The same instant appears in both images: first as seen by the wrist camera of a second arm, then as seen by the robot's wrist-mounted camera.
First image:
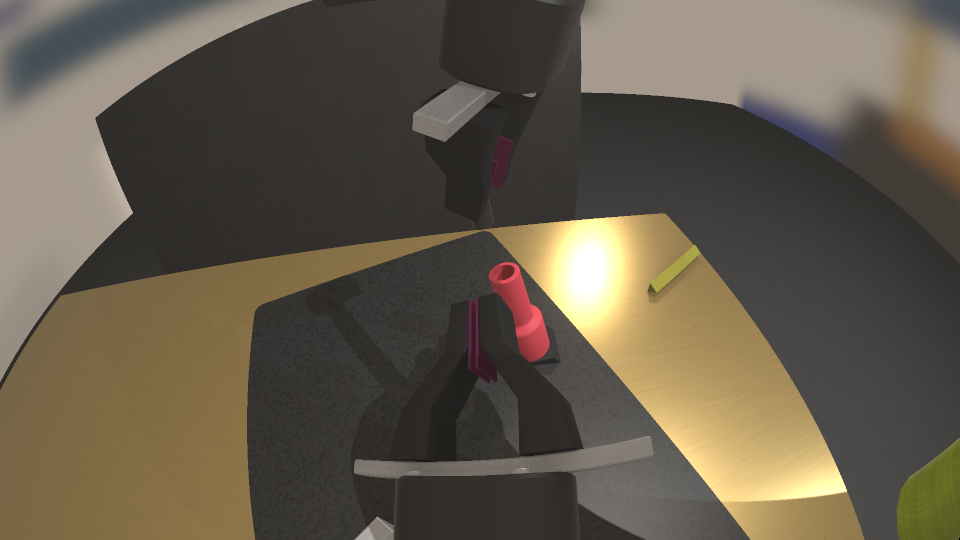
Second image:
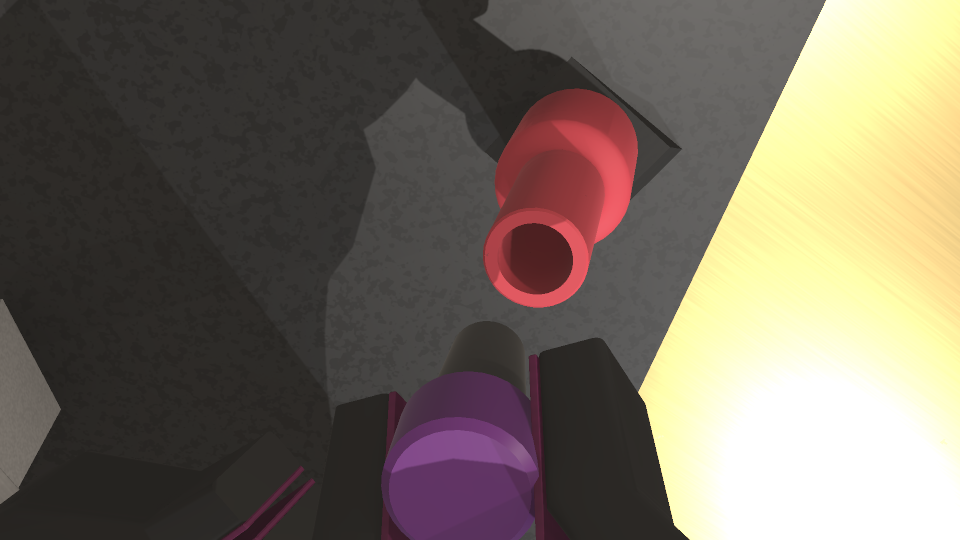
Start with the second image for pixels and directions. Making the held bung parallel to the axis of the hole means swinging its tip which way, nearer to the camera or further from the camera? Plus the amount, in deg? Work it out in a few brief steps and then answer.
If it were straight, the held bung would be seen about 28° from end-on
It's seen about 24° from end-on
Its tail end leans 28 - 24 = 4° nearer to the camera, so its tip points further from the camera
Answer: 4° nearer
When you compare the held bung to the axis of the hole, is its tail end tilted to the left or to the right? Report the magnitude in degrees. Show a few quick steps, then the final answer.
Tip at (488, 355)
30 mm back along its center line: (465, 464)
If it were straight, that would be at (442, 471)
The difference has a component of 19.3 px to the right
At about 8.9 px/mm, that's 19.3 / 8.9 = 2.2 mm
Its tail end leans asin(2.2 / 30) = 4° that way, so its tip points to the left
Answer: 4° right
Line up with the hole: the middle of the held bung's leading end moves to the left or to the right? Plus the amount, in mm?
1.4 mm right
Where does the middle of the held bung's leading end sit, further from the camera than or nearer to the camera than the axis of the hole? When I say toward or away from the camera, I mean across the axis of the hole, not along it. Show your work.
The second image: tip at (488, 355), hole at (535, 259)
The first image: tip at (484, 224), hole at (503, 272)
Let g be the gap along the axis, d the offset away from the second image's camera, and s the offset to the right in the second image
s ≈ -1.4 mm
In the second image it looks 14.7 mm out along the axis: 0.38 g + 0.93 d + 0.01 s = 14.7
In the first image it looks 25.2 mm out along the axis: 0.78 g - 0.61 d + 0.15 s = 25.2
Solving: g = 34.1 mm, d = 1.9 mm
Answer: Further
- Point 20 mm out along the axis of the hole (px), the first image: (493, 244)
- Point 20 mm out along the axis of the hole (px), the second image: (517, 306)
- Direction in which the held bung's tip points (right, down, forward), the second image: [0.09, -0.33, 0.94]
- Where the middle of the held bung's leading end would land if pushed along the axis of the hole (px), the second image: (523, 266)
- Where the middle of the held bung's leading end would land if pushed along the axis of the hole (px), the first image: (502, 275)
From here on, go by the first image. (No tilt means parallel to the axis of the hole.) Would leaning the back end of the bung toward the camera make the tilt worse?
No
